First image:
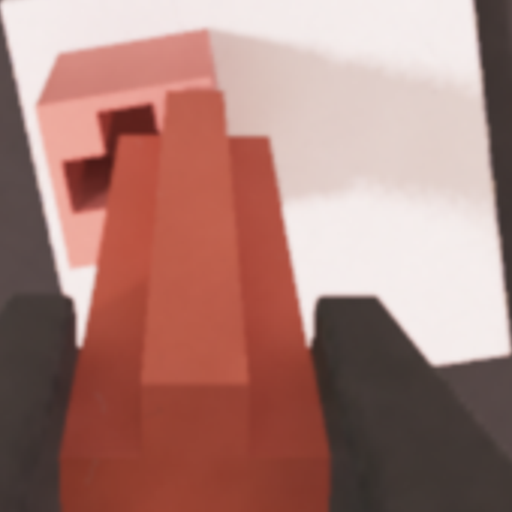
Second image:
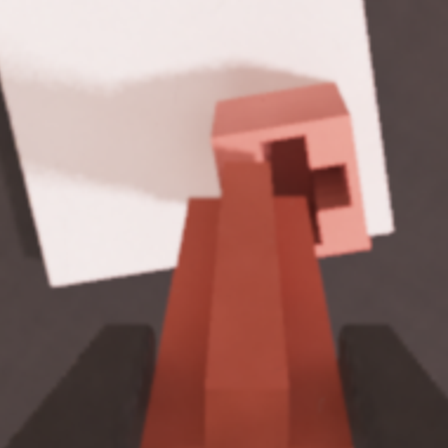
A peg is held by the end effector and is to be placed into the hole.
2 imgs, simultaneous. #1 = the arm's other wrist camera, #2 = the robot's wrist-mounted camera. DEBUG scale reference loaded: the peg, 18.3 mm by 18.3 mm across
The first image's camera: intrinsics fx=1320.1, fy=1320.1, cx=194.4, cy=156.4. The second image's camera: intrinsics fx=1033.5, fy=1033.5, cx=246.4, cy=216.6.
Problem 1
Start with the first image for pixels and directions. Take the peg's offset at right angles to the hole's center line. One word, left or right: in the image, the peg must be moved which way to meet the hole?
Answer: left

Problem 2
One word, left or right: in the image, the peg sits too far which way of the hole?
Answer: right

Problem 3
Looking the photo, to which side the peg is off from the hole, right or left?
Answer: Right

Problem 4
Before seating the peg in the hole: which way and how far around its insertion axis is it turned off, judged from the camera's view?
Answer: clockwise 10°

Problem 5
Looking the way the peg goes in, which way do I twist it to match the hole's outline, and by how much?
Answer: Counterclockwise, 10°

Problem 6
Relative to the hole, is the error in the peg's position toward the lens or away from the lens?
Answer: Toward the lens

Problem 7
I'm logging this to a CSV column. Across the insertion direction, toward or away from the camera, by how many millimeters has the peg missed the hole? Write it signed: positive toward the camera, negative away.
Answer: 3
